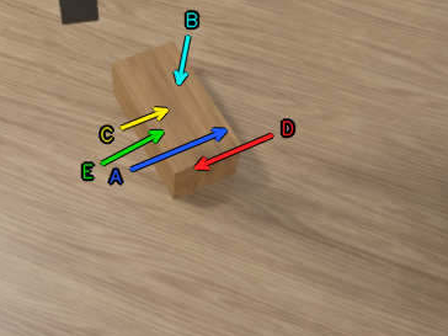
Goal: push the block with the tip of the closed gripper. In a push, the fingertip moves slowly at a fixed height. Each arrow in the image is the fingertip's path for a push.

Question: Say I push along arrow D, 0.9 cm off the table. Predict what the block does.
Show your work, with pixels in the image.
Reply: The push goes from [271, 135] to [197, 167].
In the image, it goes mostly left.
The center of mass is at [173, 117]. Projected to the push's height, it's at [172, 126].
The push's line passes below the center of mass.
Pushing left, below the center of mass, turns it clockwise.
Answer: It slides, and turns clockwise by about 30° (seen from above).
